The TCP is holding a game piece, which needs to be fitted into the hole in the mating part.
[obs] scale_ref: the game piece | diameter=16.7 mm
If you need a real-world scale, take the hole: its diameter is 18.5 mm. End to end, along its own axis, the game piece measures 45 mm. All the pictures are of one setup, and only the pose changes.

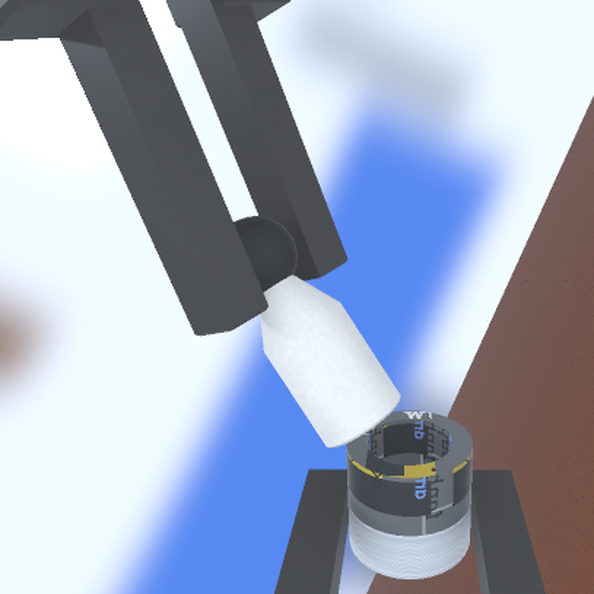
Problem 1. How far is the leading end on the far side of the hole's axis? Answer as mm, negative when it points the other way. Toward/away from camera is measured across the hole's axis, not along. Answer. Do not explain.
-12
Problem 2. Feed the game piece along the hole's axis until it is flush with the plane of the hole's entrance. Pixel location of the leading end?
x=366, y=474
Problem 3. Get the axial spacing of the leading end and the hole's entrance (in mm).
11

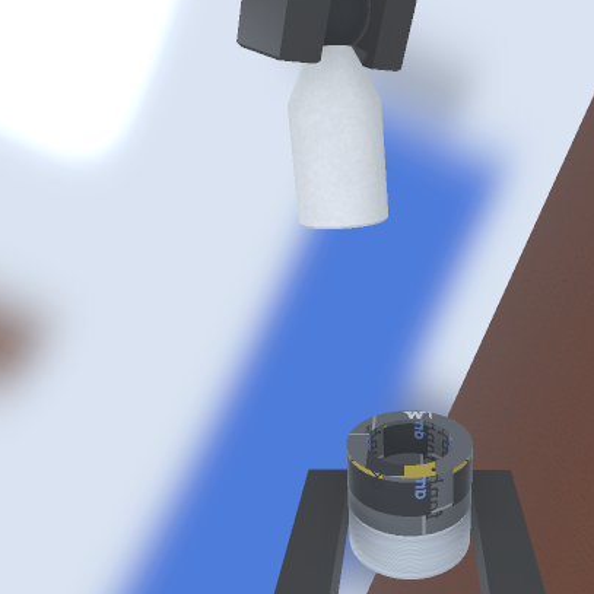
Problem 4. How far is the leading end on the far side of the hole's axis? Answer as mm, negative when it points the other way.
-2
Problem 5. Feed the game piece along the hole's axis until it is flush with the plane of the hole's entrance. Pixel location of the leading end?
x=351, y=447
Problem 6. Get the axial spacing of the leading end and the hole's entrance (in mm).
48

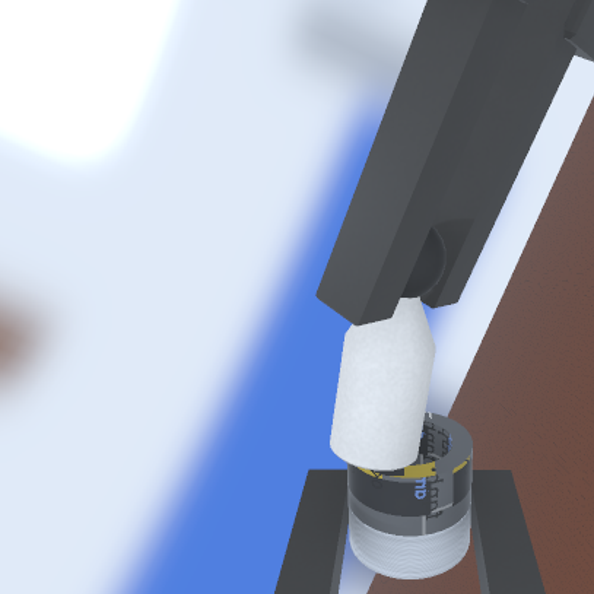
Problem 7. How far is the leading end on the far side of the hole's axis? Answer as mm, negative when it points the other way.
-14
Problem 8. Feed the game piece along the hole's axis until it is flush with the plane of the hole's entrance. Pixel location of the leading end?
x=374, y=479
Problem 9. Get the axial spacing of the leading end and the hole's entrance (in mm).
6

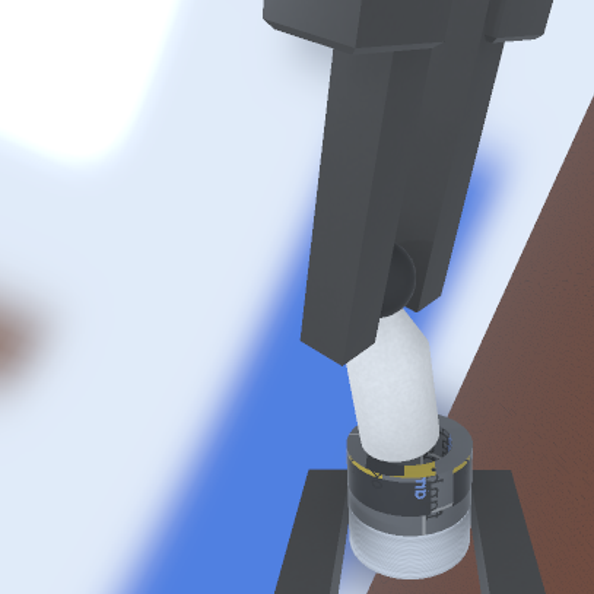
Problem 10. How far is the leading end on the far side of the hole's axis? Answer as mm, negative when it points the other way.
-1
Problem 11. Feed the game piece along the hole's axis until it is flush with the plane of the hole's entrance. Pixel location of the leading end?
x=400, y=443
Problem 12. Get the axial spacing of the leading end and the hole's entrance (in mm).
2

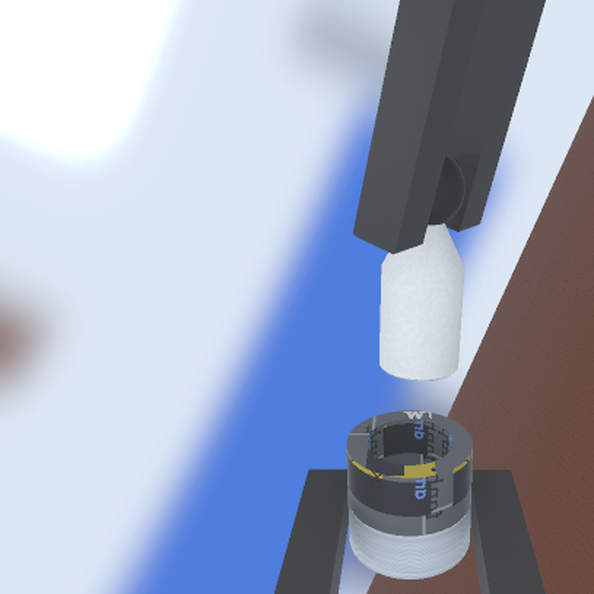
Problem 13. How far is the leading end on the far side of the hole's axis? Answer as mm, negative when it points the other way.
3
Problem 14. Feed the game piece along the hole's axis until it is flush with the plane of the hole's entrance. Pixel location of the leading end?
x=418, y=433
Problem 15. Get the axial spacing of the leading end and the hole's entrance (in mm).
16

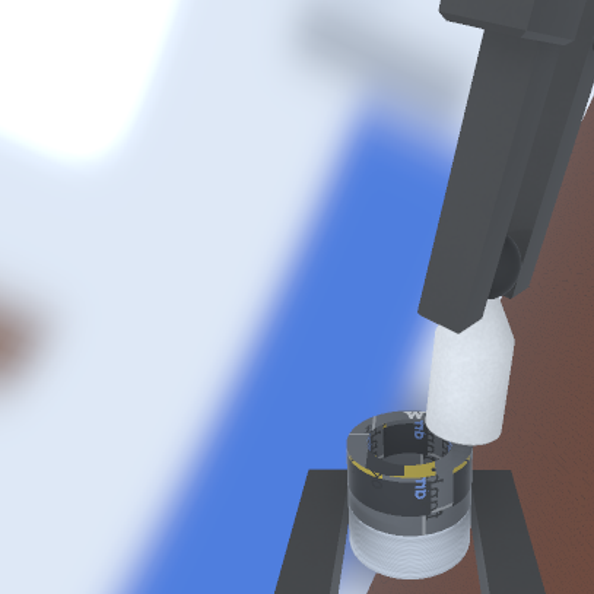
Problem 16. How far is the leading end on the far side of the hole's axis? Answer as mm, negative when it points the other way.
5
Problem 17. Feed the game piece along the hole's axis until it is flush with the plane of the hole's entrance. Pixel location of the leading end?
x=462, y=430
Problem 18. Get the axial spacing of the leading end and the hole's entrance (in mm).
1

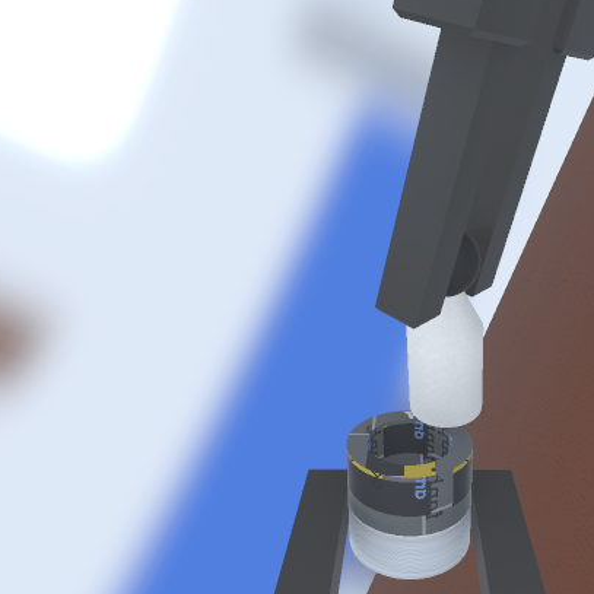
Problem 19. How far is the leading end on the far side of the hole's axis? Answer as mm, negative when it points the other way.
13
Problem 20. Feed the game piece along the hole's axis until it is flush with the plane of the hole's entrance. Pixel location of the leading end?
x=445, y=411
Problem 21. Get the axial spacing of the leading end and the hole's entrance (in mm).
2

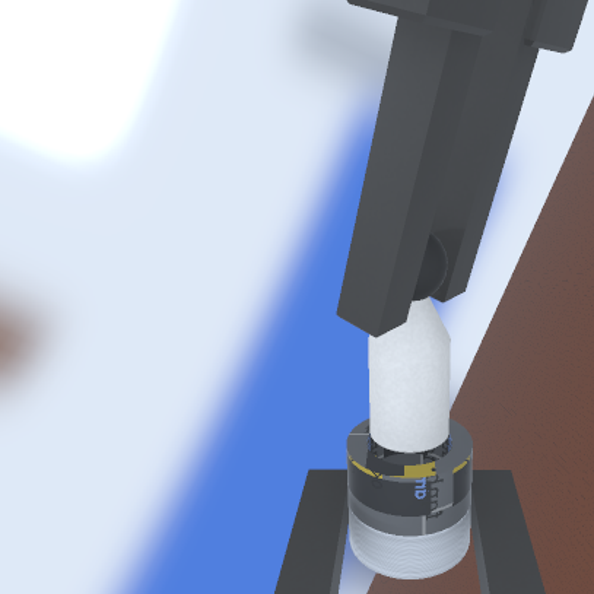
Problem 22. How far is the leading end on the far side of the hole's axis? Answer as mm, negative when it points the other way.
0
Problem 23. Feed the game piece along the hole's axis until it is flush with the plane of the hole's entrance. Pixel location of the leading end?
x=409, y=440
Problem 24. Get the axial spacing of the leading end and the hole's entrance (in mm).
2
